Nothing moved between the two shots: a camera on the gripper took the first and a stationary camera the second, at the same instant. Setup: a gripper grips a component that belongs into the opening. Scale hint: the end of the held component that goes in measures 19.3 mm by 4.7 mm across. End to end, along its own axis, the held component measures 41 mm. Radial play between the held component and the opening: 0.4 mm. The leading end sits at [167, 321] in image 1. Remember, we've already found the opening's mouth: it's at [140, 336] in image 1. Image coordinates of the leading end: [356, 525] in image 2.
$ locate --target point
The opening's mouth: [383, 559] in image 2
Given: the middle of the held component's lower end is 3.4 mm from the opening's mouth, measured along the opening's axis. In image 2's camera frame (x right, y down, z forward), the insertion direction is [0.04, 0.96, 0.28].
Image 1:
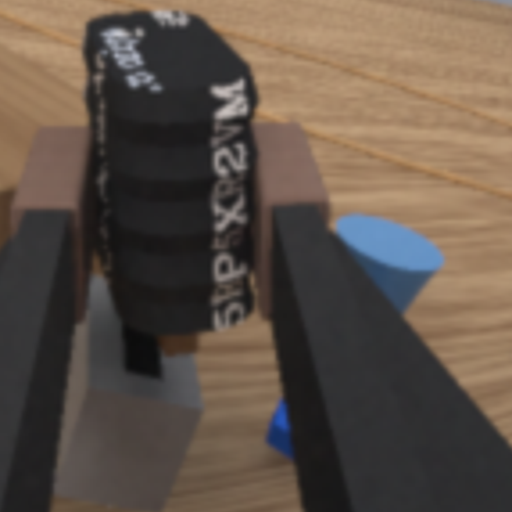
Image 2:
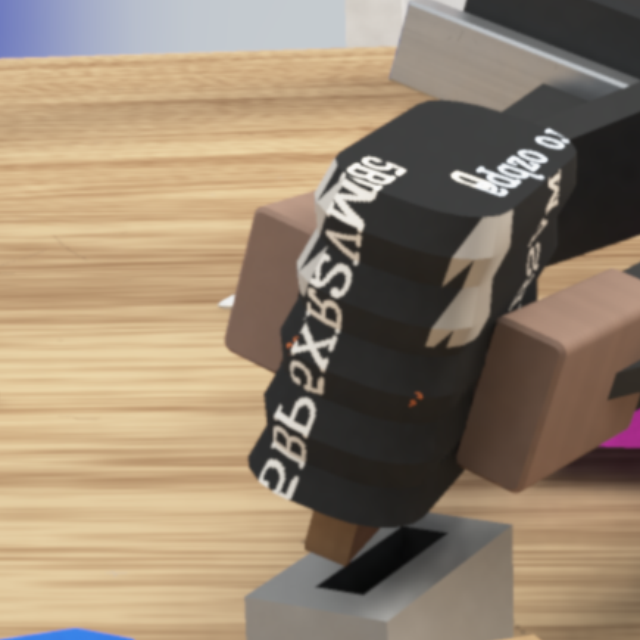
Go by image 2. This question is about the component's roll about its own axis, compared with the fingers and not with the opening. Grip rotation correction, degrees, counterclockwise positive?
-12°

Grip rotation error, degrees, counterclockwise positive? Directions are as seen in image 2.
+12°

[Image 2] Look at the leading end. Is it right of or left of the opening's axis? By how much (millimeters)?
left, 2.7 mm

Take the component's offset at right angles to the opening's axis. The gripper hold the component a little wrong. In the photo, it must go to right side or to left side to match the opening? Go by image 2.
Right side

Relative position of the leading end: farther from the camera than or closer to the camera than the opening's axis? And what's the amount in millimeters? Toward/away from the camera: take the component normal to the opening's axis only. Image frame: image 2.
farther, 1.2 mm

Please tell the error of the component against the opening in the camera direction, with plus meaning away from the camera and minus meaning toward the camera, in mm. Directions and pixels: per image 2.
+1.2 mm

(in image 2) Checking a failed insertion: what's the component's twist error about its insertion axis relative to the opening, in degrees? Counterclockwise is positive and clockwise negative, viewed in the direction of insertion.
8°

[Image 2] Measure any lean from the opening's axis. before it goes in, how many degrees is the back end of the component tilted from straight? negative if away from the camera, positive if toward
+9°

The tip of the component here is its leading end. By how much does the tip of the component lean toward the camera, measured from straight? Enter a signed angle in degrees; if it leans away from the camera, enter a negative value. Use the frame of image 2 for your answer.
-9°

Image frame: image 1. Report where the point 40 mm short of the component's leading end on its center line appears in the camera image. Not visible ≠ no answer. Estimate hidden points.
[161, 53]

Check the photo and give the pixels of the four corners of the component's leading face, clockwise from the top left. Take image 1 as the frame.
[139, 292], [169, 289], [197, 353], [164, 357]

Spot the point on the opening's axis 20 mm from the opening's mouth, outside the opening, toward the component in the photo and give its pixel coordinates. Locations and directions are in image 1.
[181, 217]

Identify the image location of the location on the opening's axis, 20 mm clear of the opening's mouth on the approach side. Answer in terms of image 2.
[379, 372]

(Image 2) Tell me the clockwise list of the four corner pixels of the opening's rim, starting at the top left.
[314, 587], [402, 525], [448, 532], [363, 595]

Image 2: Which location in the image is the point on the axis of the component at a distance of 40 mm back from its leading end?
[457, 166]

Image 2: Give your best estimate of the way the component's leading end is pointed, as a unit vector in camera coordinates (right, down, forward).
[-0.22, 0.88, 0.42]

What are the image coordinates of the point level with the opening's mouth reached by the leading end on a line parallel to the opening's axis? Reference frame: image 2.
[357, 555]

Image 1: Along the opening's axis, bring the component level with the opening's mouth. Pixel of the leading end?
[160, 340]

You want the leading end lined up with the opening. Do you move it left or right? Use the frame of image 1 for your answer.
left
